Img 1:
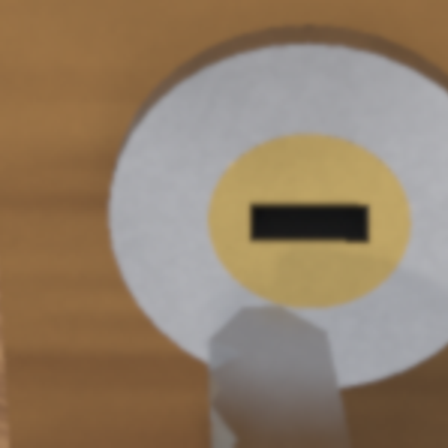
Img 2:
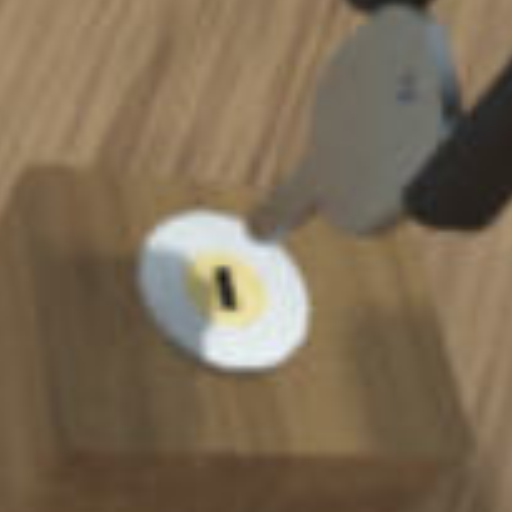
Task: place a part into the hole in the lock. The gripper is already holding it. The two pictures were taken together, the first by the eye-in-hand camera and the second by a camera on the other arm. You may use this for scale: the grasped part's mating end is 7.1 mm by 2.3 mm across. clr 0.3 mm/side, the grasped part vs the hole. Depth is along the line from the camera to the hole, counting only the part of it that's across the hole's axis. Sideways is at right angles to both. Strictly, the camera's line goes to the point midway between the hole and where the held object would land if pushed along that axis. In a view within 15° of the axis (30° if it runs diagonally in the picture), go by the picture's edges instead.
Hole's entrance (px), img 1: (309, 222)
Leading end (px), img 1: (261, 324)
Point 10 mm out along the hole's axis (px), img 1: (307, 326)
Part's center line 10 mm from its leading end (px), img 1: (277, 431)
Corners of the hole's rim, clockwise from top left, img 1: (249, 202), (369, 203), (369, 242), (249, 241)
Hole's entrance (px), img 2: (225, 288)
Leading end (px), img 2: (252, 233)
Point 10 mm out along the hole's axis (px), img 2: (254, 249)
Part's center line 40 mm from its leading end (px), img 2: (424, 86)
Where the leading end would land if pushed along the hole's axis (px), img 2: (223, 272)
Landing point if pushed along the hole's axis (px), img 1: (267, 219)

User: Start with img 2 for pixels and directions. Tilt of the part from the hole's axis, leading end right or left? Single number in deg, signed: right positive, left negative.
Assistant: -9

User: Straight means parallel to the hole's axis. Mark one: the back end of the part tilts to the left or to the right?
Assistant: right

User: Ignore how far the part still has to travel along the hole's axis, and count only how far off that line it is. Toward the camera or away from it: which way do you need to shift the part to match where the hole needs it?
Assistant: Toward

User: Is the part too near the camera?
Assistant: No

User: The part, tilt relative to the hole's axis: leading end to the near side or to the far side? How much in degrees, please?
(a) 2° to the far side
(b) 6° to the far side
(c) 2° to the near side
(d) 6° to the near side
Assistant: a
